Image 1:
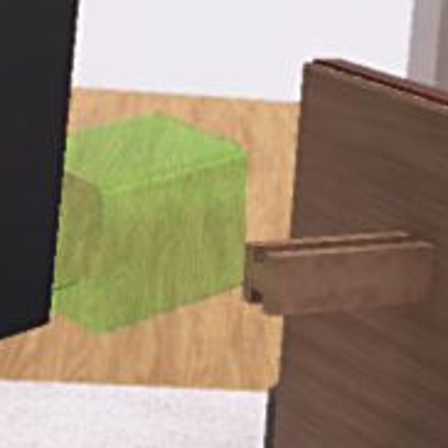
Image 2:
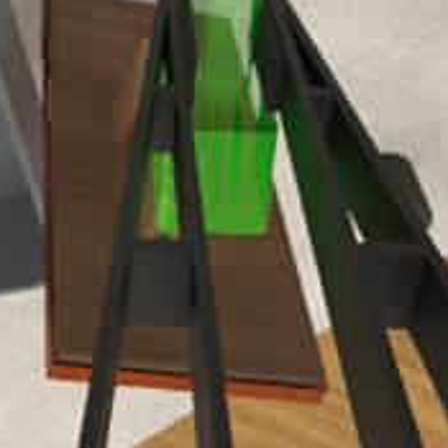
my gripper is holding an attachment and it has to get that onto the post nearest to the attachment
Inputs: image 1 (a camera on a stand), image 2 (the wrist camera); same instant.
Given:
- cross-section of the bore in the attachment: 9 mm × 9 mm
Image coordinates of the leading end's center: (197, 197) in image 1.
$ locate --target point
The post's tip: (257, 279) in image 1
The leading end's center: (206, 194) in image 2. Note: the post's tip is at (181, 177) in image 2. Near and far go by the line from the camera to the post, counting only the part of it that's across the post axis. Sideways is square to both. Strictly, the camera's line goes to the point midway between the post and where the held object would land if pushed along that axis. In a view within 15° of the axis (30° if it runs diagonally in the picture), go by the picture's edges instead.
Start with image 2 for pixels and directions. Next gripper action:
Swing the attachment's back end 17° right, pivoting on its leading end. Roll it 5° counterclockwise, as seen from its back end. Shift the attachment 6 mm left and 11 mm farther from the camera. Then push it straight on.
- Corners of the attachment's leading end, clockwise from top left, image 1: (150, 109), (249, 147), (246, 288), (150, 244)
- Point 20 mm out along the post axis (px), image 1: (122, 290)
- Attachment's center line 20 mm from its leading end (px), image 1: (74, 234)
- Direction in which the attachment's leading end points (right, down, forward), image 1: [0.68, -0.22, 0.70]
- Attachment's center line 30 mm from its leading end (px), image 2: (218, 61)
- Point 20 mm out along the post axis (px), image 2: (215, 109)
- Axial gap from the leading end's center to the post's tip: 10 mm
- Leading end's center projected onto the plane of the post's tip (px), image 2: (188, 228)
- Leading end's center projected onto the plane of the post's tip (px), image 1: (265, 194)

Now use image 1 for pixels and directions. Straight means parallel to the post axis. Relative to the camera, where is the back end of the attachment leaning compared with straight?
Toward the camera

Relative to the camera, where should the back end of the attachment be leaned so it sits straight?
Away from the camera

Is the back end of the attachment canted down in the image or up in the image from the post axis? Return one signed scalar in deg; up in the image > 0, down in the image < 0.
-11

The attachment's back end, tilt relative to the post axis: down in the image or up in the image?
Down
